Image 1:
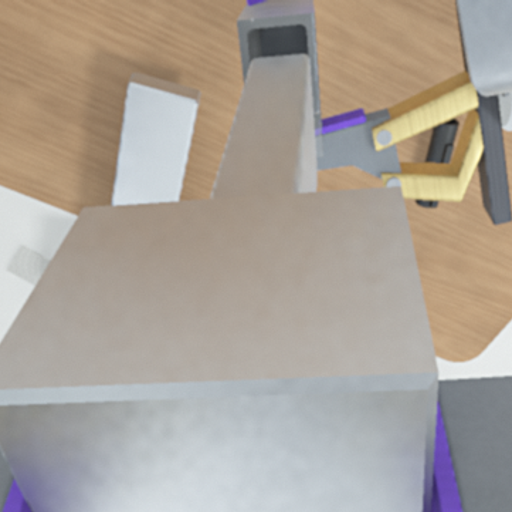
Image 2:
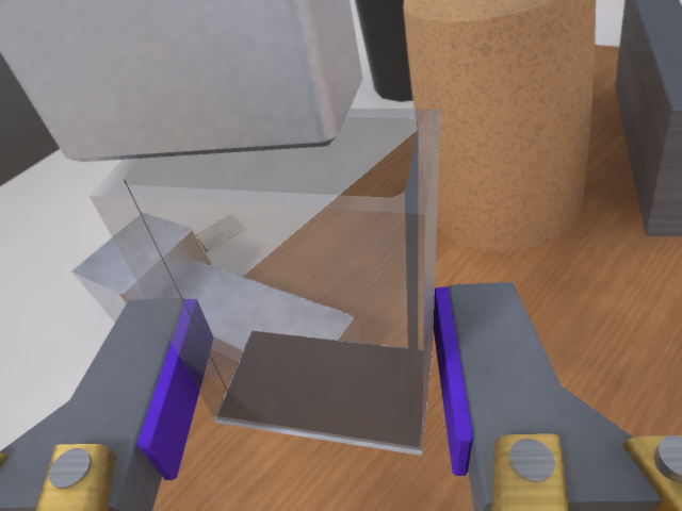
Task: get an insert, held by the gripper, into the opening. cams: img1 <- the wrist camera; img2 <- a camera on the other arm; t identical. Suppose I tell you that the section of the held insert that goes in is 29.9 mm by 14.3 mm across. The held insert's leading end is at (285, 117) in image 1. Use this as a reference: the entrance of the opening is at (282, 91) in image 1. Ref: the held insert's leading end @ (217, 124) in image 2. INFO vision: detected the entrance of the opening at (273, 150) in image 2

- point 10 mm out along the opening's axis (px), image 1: (281, 101)
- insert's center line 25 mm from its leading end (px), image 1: (280, 156)
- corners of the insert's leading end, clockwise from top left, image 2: (77, 162), (136, 108), (356, 87), (329, 146)
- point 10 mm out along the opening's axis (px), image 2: (252, 60)
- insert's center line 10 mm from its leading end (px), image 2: (180, 27)
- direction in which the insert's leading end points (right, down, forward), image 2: [0.19, 0.75, 0.64]
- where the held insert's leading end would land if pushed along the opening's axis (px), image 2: (225, 151)
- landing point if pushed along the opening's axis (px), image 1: (285, 114)

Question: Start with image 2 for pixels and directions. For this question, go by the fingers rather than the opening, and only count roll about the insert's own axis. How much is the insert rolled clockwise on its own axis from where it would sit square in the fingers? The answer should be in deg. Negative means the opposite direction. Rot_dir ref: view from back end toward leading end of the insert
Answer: 0

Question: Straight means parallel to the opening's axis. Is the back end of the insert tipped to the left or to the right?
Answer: left

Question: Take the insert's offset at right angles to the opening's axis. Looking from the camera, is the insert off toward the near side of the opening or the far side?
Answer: Far side

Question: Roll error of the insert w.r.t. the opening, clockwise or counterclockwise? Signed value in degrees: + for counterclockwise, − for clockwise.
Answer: 0

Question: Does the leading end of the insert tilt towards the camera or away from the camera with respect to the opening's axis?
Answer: towards

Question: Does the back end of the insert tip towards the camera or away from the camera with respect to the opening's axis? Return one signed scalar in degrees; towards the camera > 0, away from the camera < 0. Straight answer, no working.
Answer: -4

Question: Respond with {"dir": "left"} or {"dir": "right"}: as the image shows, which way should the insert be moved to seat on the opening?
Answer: {"dir": "right"}

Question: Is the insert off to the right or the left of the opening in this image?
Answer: The left

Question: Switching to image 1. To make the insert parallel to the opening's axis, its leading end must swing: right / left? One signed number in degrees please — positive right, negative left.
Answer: -2
